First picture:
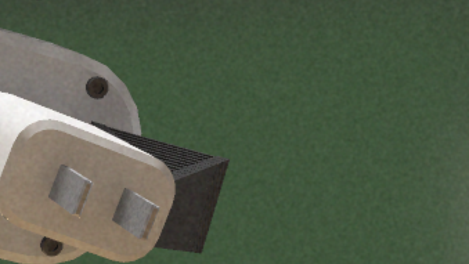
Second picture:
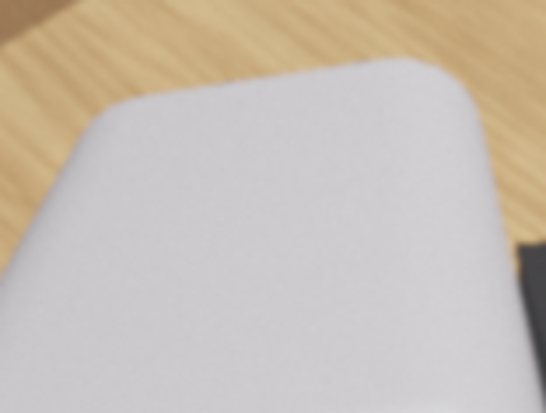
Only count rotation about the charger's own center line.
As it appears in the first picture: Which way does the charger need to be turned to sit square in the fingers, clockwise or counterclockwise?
Counterclockwise
